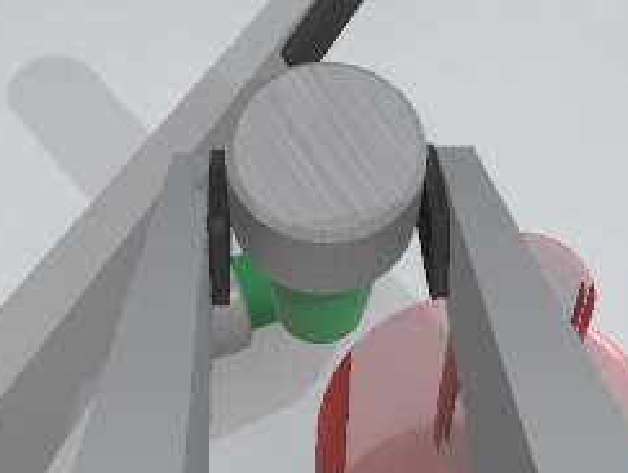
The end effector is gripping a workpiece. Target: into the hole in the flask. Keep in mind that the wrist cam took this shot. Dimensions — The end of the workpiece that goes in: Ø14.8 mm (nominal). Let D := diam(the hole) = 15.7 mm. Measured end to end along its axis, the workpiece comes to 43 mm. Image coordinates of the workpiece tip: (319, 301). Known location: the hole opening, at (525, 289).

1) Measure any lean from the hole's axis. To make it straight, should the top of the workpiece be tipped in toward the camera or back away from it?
It should be tipped 9 degrees back away from the camera.
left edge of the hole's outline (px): (467, 281)
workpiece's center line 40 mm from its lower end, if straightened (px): (323, 106)
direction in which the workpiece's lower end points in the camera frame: [-0.01, 0.39, 0.92]
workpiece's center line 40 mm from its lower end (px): (325, 160)
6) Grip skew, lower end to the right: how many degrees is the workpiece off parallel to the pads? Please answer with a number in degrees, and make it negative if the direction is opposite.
0
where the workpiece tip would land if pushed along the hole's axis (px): (319, 329)
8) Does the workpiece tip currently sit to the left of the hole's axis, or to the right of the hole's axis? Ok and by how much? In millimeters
left, 26 mm
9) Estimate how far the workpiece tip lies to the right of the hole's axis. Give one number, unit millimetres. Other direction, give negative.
-26
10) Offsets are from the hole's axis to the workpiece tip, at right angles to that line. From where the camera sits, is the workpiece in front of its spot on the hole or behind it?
in front
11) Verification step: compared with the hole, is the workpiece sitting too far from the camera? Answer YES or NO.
NO
